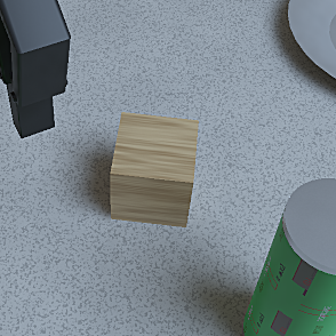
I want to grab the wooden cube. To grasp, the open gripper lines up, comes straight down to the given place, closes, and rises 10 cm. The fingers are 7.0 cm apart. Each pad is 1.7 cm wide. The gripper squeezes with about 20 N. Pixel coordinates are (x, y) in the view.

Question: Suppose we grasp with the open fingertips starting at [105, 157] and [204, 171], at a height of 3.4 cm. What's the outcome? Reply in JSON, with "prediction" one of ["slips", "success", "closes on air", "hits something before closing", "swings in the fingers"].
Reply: {"prediction": "success"}
